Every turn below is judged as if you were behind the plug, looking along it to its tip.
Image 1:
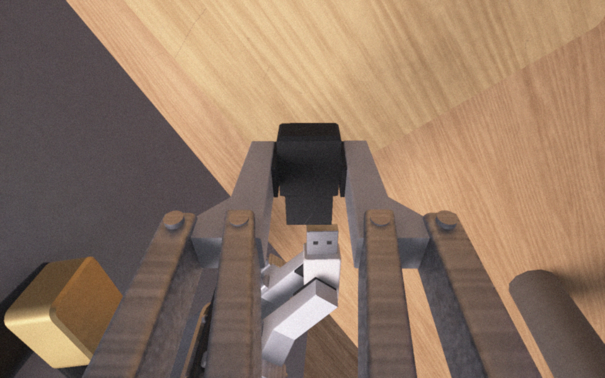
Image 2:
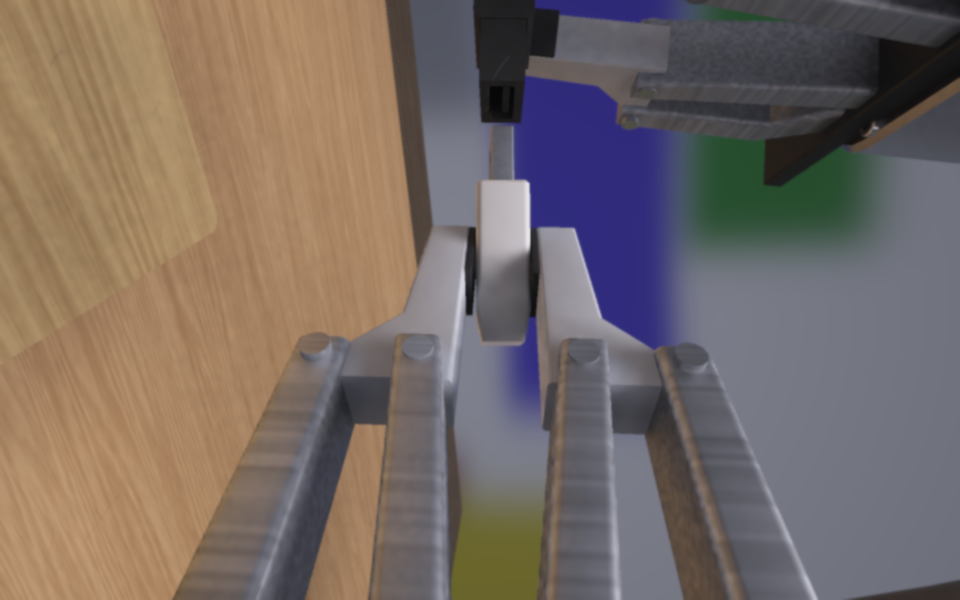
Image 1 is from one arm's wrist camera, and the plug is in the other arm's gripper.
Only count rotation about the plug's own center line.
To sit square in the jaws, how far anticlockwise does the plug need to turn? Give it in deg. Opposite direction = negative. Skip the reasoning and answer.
2
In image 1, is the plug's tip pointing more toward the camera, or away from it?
toward
